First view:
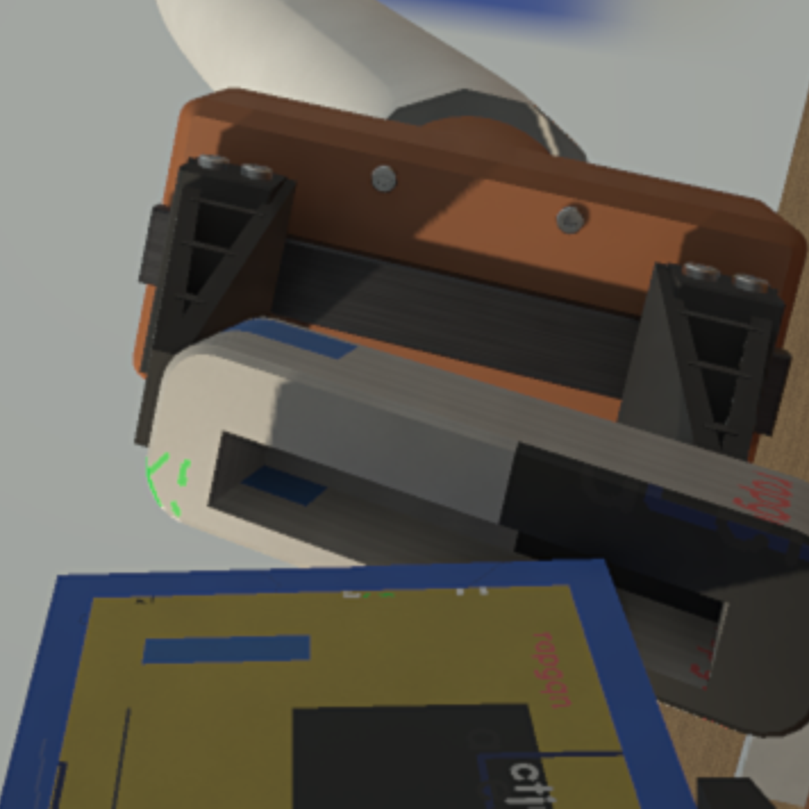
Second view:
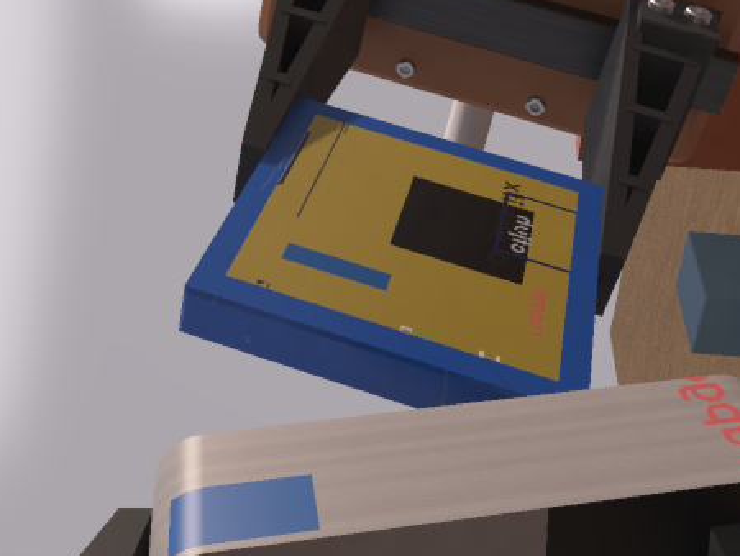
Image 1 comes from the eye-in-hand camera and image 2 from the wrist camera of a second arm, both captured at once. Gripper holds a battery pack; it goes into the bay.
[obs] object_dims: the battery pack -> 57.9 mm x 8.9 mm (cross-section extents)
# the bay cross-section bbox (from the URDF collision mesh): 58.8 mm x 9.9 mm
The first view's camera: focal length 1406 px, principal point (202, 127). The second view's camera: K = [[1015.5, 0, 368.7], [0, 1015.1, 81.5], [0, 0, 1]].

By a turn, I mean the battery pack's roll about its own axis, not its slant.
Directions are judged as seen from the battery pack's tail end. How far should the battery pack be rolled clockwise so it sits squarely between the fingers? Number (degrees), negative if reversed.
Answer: 0
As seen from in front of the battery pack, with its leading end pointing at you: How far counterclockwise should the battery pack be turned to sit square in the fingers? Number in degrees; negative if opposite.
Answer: 0
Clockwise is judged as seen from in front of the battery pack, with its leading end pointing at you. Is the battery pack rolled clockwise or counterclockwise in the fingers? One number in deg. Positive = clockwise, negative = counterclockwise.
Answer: 0
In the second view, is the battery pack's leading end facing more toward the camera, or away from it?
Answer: toward
